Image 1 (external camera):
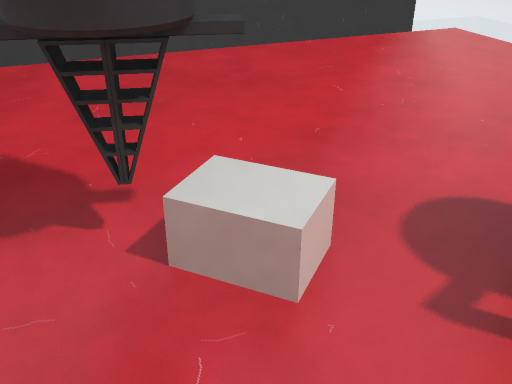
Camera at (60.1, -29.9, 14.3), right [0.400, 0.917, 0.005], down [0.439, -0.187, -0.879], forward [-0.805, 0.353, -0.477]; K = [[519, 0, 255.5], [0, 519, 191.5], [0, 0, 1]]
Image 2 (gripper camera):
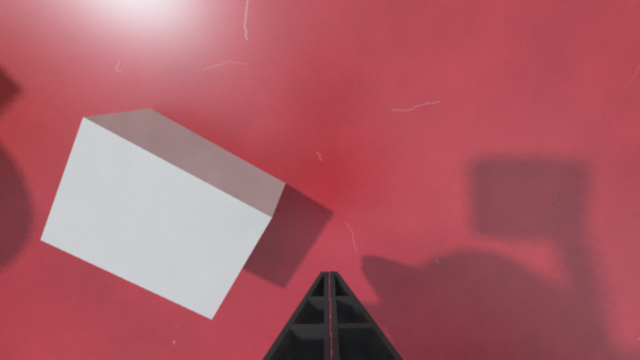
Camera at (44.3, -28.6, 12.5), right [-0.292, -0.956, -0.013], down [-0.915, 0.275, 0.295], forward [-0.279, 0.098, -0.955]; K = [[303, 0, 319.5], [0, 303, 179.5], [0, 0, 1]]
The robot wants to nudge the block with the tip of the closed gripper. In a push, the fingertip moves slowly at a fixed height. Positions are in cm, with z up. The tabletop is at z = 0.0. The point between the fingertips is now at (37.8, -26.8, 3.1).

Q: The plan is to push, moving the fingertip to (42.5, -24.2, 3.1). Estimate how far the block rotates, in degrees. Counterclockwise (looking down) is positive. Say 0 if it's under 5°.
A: 31

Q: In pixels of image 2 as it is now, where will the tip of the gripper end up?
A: (212, 183)

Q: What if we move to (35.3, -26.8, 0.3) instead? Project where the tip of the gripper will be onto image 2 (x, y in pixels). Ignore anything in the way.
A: (343, 288)

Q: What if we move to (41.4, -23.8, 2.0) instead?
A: (223, 204)

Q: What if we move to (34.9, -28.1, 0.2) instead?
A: (371, 287)

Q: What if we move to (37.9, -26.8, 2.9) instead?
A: (328, 276)
